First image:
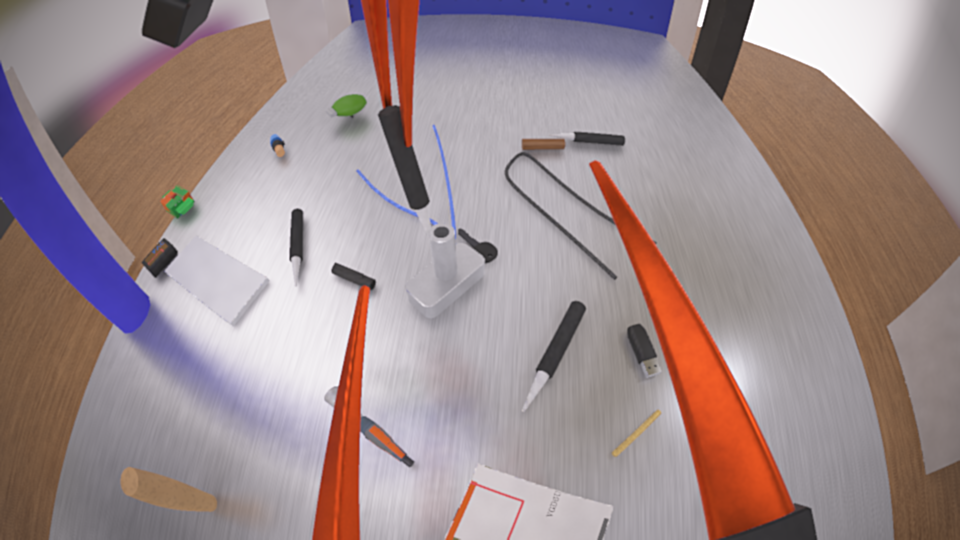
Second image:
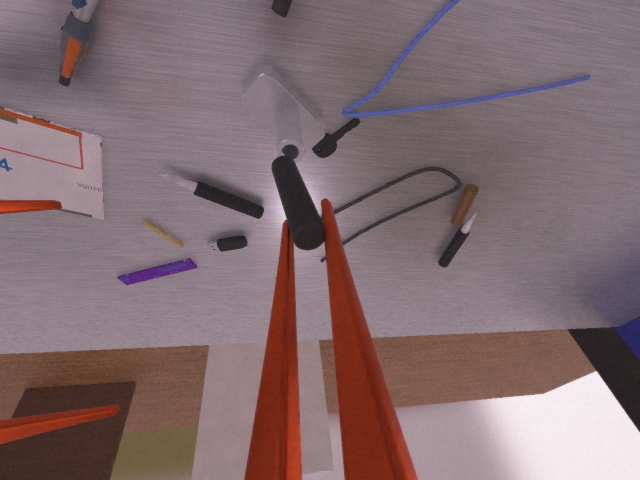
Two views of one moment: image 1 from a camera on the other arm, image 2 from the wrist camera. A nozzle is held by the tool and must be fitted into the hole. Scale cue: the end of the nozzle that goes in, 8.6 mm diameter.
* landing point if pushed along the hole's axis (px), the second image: [275, 144]
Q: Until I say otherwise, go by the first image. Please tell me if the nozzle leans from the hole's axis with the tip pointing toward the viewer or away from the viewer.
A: toward
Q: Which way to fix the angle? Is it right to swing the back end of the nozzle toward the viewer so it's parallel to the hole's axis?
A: yes
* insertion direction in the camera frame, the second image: [-0.11, -0.74, 0.66]
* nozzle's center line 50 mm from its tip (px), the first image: [410, 177]
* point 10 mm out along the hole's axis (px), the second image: [291, 161]
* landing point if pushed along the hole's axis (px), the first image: [432, 242]
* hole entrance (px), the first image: [441, 232]
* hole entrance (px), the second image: [290, 152]
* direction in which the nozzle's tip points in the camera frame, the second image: [-0.25, -0.60, 0.76]
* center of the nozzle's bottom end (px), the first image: [432, 241]
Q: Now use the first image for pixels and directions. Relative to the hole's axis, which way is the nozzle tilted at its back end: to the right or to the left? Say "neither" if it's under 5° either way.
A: left
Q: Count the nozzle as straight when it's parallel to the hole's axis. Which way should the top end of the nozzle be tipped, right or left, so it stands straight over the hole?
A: It should be tipped right.
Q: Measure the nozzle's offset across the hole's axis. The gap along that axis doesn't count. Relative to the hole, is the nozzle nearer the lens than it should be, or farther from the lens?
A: Nearer
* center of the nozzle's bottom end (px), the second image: [275, 145]
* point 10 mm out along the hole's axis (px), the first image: [440, 221]
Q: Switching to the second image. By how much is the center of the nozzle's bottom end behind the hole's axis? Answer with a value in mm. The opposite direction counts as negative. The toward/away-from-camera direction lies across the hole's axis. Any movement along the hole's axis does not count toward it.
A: -6
